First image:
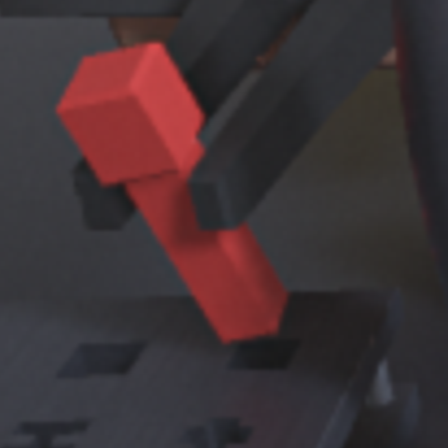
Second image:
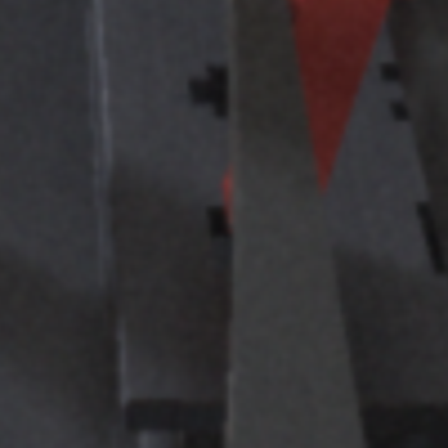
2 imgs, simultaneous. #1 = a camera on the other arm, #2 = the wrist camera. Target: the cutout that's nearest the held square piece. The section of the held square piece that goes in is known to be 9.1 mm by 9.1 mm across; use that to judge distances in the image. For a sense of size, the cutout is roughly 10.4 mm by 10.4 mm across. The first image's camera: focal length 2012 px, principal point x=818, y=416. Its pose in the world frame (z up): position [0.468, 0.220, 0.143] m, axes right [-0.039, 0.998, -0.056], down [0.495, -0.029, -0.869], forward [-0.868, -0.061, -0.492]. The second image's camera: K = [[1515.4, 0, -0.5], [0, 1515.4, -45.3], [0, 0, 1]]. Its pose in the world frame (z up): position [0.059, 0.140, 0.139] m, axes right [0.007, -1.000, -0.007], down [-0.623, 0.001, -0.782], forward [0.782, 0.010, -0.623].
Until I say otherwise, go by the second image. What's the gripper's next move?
Swing the held square piece's rear end 8° left and 16° to the near side, pivoting on its leading end. Turn it 3° counterclockwise, as seen from its rear end. Shift the held square piece 0.8 mm left and 1.6 mm to the far side. Then guide it straight in.
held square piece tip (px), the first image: x=257, y=320
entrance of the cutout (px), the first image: x=263, y=354
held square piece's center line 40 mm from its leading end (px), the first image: x=137, y=123
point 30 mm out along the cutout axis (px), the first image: x=226, y=183
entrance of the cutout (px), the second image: x=252, y=238
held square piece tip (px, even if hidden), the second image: x=262, y=219
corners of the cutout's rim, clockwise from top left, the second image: x=205, y=206, x=289, y=206, x=301, y=271, x=214, y=271
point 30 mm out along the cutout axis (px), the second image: x=278, y=56
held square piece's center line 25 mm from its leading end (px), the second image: x=321, y=36
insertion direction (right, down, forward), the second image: [0.01, 0.78, 0.62]
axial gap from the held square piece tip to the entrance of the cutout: 5.3 mm
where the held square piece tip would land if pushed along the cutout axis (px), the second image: x=257, y=248
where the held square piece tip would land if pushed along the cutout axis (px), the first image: x=264, y=349
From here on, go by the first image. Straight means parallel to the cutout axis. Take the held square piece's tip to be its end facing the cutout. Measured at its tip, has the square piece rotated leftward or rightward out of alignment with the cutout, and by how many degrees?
Rightward, 16°
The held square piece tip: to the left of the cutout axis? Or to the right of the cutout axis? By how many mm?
right, 0.2 mm
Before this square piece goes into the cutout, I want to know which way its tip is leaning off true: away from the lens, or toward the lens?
Away from the lens
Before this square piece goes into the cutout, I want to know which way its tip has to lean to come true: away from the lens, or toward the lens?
Toward the lens
